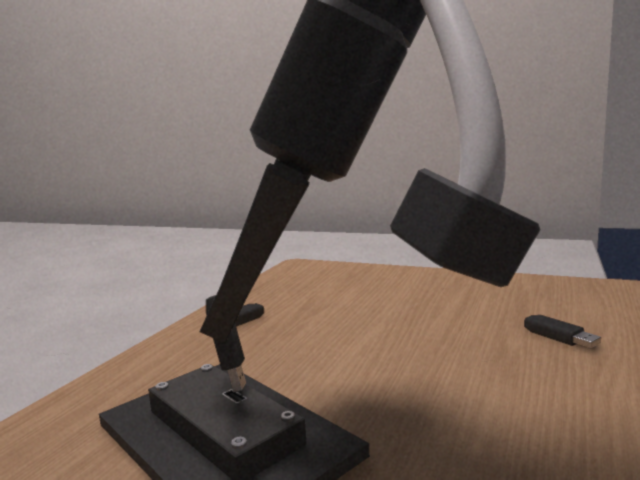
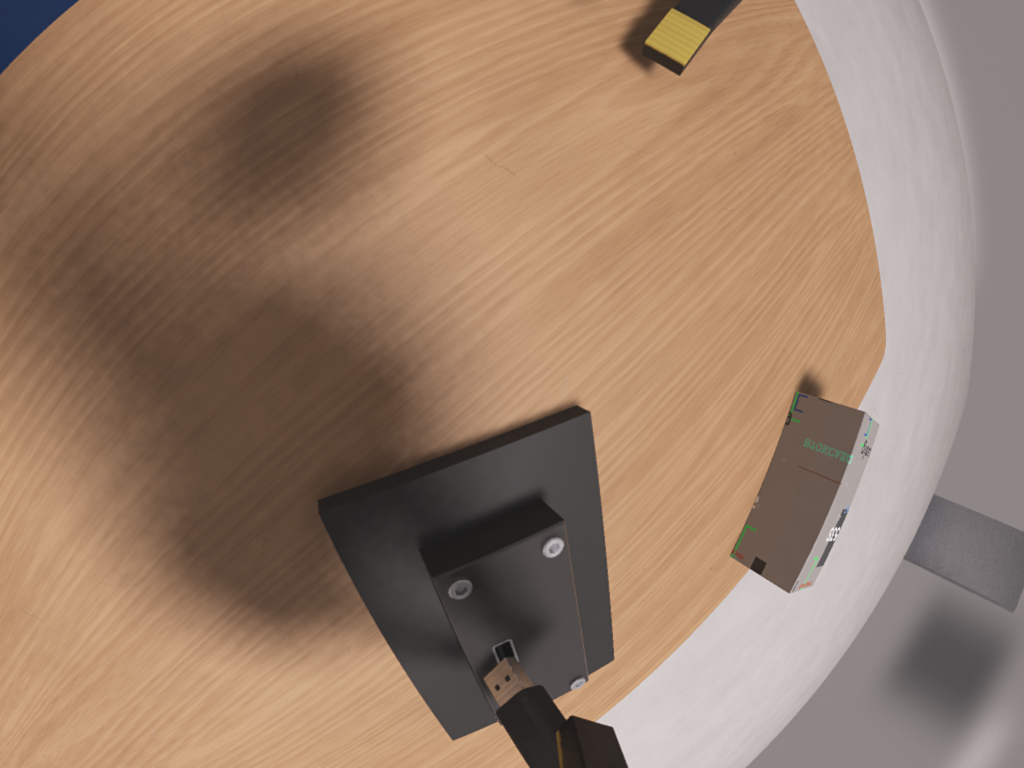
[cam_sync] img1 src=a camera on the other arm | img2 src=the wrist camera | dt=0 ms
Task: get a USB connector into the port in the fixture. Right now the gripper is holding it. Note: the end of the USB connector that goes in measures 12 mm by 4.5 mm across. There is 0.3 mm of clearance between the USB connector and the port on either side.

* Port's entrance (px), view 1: [234, 396]
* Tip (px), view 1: [240, 387]
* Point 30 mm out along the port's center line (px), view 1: [228, 340]
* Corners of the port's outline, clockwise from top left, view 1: [223, 393], [231, 389], [245, 398], [237, 402]
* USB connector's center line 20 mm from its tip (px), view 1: [229, 349]
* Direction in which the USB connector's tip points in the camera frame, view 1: [0.26, 0.97, 0.04]
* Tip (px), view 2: [498, 667]
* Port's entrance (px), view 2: [506, 655]
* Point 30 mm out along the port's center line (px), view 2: [553, 726]
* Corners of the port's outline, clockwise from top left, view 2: [494, 647], [509, 640], [517, 662], [502, 669]
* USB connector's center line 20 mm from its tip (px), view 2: [532, 720]
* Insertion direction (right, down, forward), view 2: [-0.42, -0.22, 0.88]
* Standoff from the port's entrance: 2.9 mm
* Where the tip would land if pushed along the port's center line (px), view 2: [494, 660]
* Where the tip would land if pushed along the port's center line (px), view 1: [240, 392]
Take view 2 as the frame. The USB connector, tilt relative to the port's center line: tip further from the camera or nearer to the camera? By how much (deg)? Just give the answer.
16° nearer
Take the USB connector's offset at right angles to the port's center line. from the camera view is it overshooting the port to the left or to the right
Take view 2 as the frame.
to the left
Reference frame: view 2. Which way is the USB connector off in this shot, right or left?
It's off to the left.
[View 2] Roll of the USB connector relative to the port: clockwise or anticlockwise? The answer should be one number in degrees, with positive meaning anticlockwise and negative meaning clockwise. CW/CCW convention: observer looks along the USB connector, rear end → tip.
-43
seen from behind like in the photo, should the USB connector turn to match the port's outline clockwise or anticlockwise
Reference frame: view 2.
anticlockwise
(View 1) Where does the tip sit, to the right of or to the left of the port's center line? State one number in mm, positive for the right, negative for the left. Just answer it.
3.2
